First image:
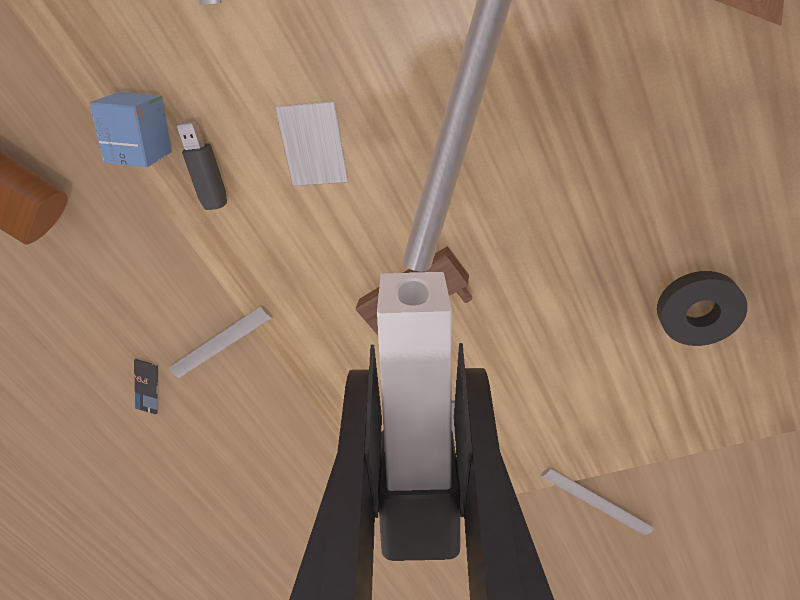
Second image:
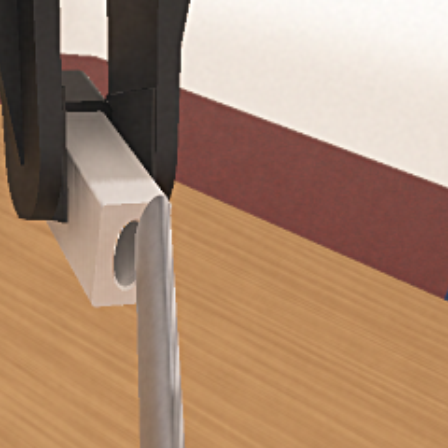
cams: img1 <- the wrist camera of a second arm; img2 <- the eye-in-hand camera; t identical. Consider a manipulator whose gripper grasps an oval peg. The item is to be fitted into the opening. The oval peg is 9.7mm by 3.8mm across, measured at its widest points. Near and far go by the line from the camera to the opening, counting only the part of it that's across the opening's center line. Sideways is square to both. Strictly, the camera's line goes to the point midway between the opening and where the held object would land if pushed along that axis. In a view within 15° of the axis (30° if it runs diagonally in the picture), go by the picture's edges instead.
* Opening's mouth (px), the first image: [413, 290]
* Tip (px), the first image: [416, 262]
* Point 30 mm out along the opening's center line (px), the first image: [407, 77]
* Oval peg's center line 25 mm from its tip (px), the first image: [475, 65]
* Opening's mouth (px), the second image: [130, 255]
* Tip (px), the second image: [152, 226]
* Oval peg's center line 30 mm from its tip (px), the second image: [158, 374]
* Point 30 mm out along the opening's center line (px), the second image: [208, 377]
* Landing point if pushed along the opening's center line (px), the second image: [134, 200]
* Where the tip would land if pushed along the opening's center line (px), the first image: [418, 313]
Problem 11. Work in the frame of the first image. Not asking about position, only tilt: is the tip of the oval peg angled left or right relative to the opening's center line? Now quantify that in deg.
Left, 18°
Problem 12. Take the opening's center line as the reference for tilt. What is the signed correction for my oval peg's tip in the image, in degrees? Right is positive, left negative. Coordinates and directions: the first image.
18°
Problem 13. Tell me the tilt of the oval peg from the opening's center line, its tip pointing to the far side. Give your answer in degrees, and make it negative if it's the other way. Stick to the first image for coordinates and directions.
-6
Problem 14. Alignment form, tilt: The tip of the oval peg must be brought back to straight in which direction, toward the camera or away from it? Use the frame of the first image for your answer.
The tip must be brought back 6° away from the camera.
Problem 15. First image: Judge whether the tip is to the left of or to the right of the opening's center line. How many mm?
Right, 0.6 mm
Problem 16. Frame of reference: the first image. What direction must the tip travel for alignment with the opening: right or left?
Left
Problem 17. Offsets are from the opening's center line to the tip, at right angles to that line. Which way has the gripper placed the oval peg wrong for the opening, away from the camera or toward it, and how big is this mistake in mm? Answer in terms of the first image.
Toward the camera, 8.6 mm.
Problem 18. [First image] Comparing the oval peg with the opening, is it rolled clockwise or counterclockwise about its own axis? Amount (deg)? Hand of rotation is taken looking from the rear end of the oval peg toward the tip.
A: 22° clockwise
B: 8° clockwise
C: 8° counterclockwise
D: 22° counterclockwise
B
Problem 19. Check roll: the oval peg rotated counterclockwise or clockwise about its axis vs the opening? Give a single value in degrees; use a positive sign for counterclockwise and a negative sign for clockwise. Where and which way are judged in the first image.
-8
